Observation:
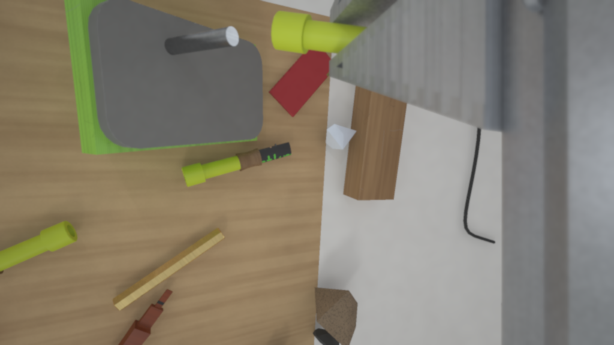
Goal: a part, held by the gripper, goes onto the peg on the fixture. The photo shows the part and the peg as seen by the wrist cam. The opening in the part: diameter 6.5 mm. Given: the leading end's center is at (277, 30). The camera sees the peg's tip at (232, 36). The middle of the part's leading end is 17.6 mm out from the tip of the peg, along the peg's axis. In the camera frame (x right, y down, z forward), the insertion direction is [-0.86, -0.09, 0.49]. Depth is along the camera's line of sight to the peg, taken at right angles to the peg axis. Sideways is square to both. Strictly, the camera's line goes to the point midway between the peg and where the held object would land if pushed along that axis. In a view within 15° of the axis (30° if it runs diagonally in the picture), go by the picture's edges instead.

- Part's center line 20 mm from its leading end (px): (338, 38)
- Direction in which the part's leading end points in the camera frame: [-0.95, -0.23, 0.22]
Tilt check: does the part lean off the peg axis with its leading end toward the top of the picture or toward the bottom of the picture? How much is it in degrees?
Up, 15°
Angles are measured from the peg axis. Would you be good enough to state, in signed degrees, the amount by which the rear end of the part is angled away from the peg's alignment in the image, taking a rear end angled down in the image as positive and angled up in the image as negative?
+15°
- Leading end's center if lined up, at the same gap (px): (274, 29)
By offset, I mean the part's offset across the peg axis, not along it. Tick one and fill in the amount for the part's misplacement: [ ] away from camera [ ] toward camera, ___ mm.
Away from camera, 1.6 mm
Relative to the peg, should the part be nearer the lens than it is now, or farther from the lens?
Nearer
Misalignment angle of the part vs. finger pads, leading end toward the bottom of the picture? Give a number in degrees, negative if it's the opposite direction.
-13
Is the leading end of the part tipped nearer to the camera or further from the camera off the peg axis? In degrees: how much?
Nearer, 11°
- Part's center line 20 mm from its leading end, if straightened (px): (335, 21)
